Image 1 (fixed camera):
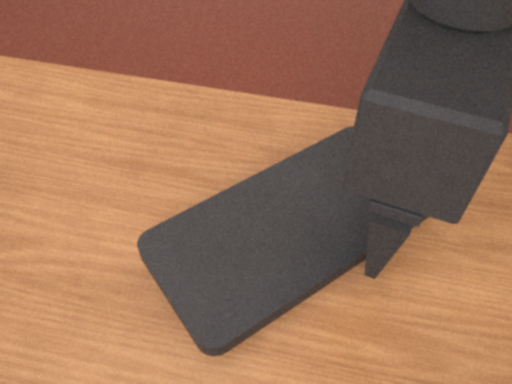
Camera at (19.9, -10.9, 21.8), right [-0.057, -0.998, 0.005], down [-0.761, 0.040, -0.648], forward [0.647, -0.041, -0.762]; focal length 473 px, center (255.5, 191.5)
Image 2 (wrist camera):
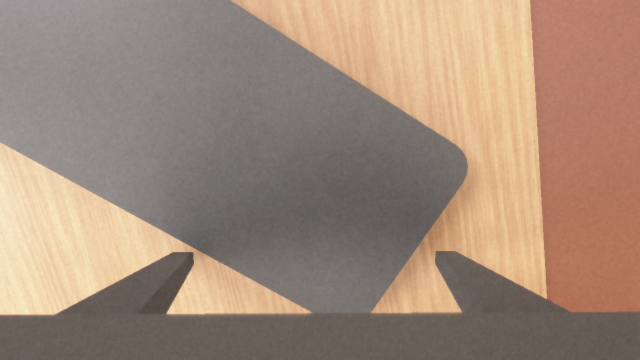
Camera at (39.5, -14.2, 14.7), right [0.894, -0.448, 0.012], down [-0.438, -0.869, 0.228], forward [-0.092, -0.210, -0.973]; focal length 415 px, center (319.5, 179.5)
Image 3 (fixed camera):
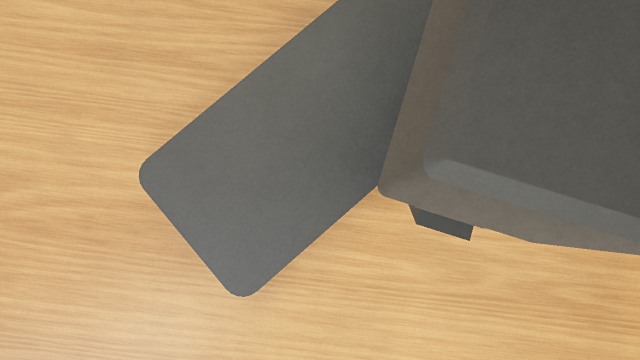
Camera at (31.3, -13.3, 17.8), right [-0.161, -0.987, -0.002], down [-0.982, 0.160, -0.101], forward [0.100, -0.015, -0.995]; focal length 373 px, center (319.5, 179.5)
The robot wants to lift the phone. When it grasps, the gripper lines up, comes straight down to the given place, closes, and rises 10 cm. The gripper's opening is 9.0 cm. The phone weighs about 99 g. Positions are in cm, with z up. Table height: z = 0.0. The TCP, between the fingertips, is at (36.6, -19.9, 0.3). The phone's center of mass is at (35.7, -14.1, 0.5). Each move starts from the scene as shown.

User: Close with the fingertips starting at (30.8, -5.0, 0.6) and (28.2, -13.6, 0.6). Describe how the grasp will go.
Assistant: It slips out as the fingers close.

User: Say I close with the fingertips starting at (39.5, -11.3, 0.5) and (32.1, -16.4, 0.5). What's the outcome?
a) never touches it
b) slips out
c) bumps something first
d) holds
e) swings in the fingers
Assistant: d

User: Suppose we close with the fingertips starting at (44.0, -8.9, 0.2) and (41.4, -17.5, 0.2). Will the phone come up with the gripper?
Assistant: No.

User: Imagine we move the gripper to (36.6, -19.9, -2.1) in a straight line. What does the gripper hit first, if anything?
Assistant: The table

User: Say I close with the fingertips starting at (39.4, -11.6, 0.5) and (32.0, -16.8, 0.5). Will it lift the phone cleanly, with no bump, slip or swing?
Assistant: Yes

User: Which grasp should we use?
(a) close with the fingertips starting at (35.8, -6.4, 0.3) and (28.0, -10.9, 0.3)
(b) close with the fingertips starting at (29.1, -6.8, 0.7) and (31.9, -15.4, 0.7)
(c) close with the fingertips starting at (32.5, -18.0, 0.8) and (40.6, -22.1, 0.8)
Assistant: (a)

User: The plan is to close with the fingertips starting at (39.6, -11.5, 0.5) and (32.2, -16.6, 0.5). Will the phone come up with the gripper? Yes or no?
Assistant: Yes

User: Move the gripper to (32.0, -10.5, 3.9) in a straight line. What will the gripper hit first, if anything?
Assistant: The phone
